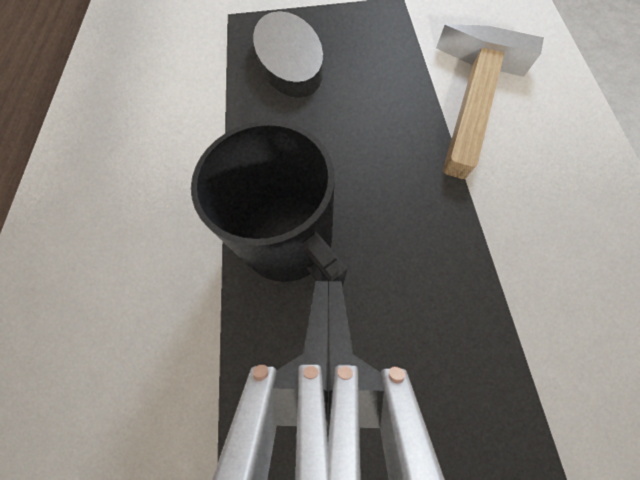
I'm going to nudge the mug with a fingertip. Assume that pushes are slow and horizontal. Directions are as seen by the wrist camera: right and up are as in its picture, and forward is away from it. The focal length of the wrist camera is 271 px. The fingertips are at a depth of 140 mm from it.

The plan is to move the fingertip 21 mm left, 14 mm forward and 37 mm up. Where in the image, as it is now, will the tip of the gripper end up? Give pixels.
(290, 224)

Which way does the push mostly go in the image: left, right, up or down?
up

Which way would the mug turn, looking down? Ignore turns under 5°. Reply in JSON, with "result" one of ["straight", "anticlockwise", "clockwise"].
{"result": "straight"}

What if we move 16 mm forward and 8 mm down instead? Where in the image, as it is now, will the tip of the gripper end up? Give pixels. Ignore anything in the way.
(327, 303)

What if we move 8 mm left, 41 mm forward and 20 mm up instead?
(315, 251)

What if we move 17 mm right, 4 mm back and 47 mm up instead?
(363, 202)

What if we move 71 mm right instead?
(466, 294)

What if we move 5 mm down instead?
(328, 304)

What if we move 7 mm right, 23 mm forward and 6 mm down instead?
(338, 296)

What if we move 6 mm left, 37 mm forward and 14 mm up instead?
(317, 262)

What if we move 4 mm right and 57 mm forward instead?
(331, 278)
